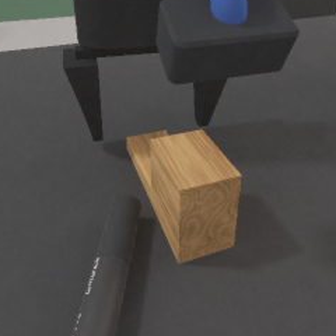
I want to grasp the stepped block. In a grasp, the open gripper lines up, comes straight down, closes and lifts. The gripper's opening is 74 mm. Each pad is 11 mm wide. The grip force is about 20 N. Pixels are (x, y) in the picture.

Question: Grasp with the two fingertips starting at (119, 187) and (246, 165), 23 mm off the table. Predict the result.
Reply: It's held firmly, and lifts cleanly.
